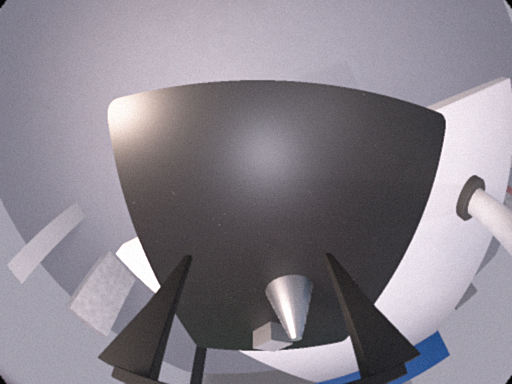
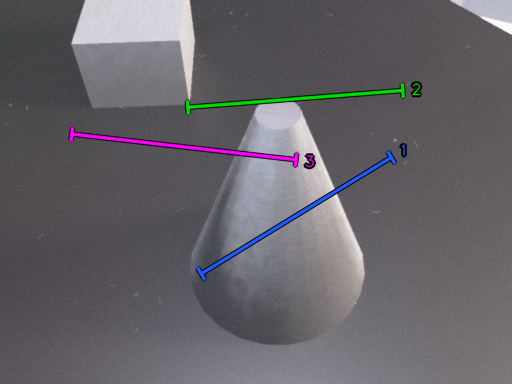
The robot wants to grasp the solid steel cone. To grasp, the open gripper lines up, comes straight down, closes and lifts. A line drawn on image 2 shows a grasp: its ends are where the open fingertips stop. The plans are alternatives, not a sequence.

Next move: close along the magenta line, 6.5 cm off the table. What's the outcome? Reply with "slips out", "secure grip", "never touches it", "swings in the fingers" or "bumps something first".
bumps something first

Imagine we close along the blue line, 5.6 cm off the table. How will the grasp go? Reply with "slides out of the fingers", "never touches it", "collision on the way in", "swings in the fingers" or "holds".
slides out of the fingers
